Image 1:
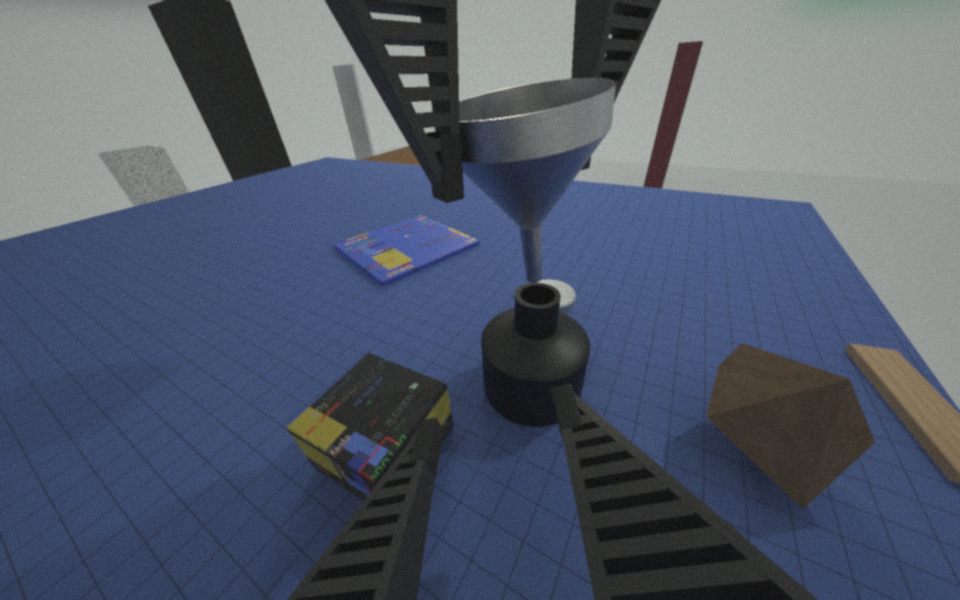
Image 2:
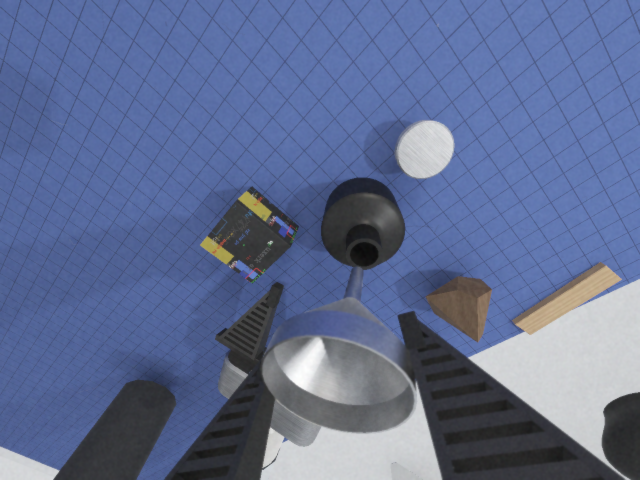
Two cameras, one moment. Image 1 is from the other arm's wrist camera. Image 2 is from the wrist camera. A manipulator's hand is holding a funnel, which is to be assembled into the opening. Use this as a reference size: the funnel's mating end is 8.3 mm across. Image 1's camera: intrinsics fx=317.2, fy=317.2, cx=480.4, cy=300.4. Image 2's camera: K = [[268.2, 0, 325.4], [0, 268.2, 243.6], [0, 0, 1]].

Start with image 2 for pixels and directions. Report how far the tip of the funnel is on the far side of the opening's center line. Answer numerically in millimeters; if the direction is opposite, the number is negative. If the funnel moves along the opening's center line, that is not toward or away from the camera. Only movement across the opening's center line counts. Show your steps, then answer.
Image 2: leading end at (357, 271), opening at (364, 254)
Image 1: leading end at (534, 278), opening at (537, 294)
Let g be the gap along the axis, d the offset away from image 2's camera, and s the offset to the right in image 2
s ≈ -4.3 mm
In image 2 it looks 8.8 mm out along the axis: 0.52 g + 0.86 d + 0.02 s = 8.8
In image 1 it looks 6.9 mm out along the axis: 0.82 g - 0.48 d + 0.31 s = 6.9
Solving: g = 11.9 mm, d = 3.1 mm
=> 3.1
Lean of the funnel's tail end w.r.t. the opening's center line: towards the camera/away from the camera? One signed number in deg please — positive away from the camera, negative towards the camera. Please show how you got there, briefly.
If it were straight, the funnel would be seen about 35° from end-on
It's seen about 37° from end-on
Its tail end leans 37 - 35 = 2° away from the camera, so its leading end points towards the camera
=> 2
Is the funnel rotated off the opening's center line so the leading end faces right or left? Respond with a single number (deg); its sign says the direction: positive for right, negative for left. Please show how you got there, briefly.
Leading end at (357, 271)
50 mm back along its center line: (342, 349)
If it were straight, that would be at (360, 348)
The difference has a component of 18.4 px left
At about 2.67 px/mm, that's 18.4 / 2.67 = 6.9 mm
Its tail end leans asin(6.9 / 50) = 8° that way, so its leading end points right
=> 8
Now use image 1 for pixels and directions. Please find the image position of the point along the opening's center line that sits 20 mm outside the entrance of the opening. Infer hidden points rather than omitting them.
(540, 255)
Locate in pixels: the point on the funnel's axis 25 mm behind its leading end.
(530, 224)
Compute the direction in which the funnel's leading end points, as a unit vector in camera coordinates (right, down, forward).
[0.17, 0.76, 0.63]
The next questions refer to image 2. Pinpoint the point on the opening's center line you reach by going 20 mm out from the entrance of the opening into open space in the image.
(366, 275)
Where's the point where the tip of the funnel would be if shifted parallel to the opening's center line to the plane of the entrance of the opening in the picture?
(356, 259)
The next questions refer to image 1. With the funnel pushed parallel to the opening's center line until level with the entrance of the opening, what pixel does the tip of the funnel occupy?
(532, 300)
